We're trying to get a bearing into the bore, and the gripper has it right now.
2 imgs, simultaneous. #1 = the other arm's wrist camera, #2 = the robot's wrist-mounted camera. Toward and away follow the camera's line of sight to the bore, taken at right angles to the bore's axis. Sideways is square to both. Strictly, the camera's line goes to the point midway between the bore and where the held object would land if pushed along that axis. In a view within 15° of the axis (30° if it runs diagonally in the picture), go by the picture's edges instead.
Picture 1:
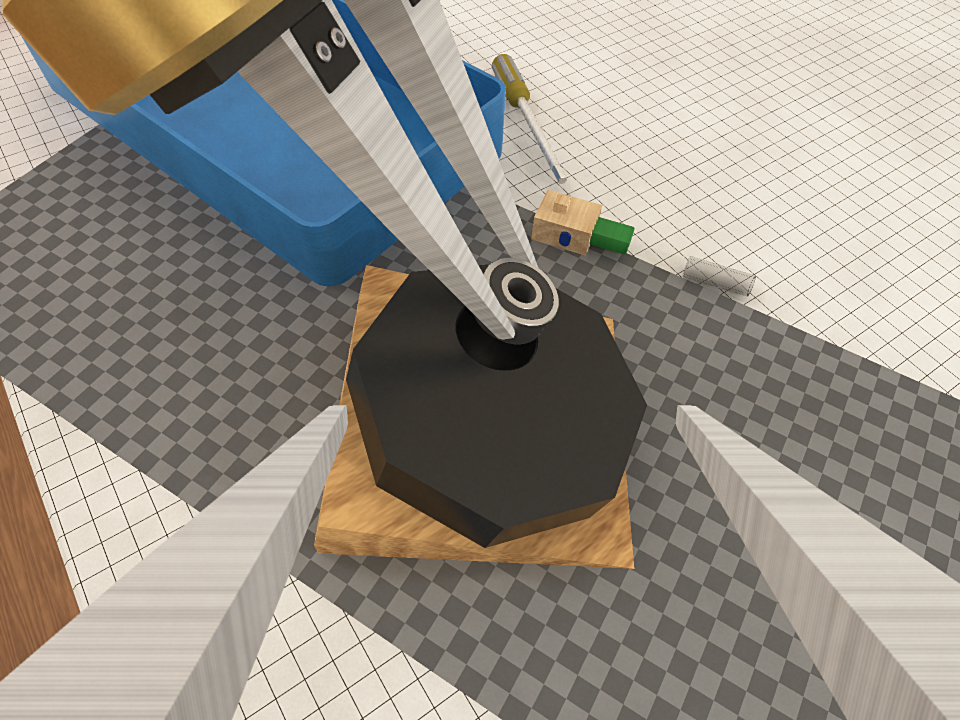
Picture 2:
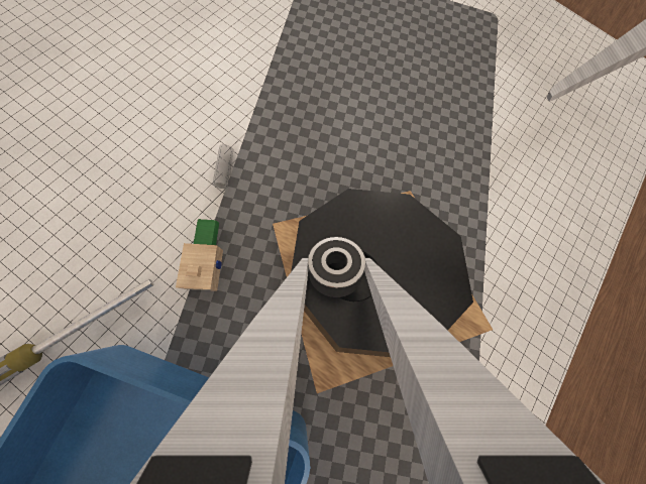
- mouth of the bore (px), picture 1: (497, 333)
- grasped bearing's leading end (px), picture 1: (507, 310)
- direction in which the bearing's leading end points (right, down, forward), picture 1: [-0.37, 0.50, 0.78]
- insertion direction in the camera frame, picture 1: [-0.28, 0.52, 0.81]
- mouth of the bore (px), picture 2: (352, 273)
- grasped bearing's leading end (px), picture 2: (335, 271)
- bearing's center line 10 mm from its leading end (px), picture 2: (336, 263)
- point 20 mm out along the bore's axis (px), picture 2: (358, 259)
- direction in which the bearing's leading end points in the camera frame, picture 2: [0.00, 0.56, 0.83]
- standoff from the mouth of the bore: 2.7 mm
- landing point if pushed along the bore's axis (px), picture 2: (335, 273)
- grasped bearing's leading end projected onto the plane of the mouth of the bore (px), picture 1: (505, 314)
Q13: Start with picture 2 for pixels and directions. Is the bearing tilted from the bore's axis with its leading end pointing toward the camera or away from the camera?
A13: toward
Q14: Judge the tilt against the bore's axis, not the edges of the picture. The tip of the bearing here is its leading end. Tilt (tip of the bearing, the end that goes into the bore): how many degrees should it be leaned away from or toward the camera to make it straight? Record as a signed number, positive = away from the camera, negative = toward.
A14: 4.4°
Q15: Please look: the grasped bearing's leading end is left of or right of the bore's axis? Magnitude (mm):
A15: 9.8 mm left
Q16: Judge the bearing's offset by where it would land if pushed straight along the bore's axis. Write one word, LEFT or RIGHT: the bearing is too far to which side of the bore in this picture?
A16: LEFT
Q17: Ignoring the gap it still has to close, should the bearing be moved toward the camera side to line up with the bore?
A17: No
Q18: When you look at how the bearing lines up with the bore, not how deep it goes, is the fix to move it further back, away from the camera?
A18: Yes
